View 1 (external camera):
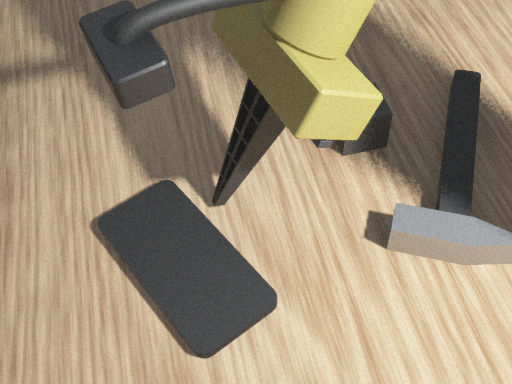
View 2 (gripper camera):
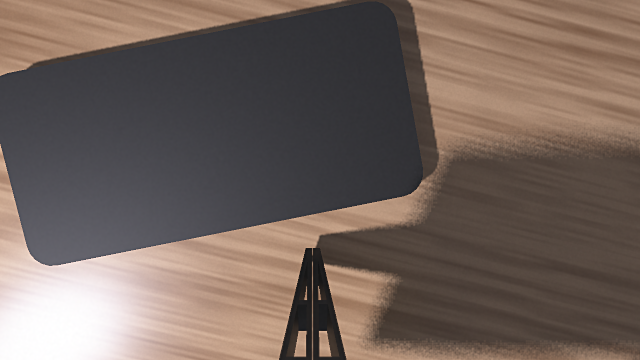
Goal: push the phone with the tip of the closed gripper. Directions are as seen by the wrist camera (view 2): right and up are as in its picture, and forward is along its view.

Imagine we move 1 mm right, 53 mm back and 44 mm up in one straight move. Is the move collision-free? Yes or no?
Yes

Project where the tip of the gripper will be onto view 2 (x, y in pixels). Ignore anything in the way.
[312, 130]

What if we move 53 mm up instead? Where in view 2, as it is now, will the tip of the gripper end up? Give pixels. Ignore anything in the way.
[312, 124]

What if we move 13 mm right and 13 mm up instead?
[346, 225]
